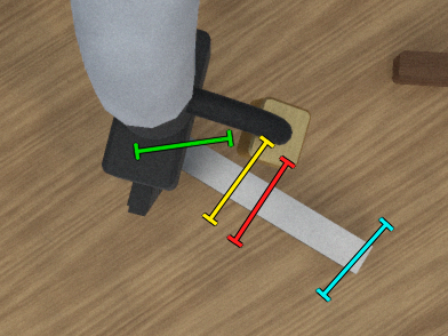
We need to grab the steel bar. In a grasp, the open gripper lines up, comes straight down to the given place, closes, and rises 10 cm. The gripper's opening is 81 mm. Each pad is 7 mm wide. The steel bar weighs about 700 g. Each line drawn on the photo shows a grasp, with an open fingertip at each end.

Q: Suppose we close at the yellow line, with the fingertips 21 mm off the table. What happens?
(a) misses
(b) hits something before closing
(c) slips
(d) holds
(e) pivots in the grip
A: a
